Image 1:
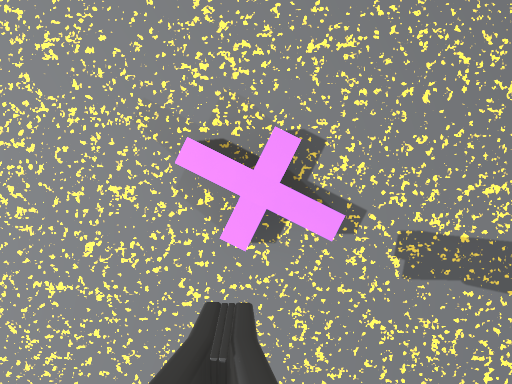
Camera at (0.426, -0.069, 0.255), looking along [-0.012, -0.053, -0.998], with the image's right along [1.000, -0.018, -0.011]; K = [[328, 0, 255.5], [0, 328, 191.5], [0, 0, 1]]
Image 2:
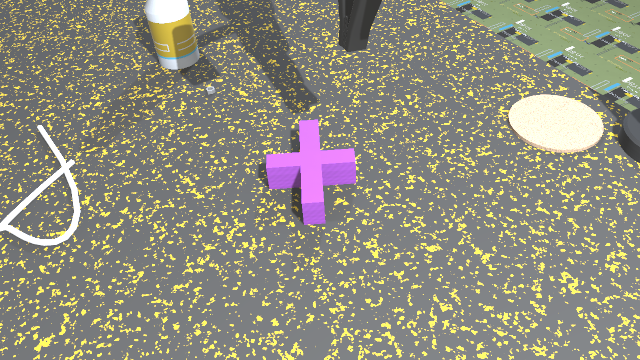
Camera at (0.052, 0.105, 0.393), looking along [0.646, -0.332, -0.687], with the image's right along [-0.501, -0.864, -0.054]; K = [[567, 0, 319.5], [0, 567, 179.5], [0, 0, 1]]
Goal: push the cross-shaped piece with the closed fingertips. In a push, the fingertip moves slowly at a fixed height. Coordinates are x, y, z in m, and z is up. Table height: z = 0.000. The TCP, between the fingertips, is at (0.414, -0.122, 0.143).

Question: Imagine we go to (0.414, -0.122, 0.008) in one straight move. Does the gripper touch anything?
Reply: Yes.
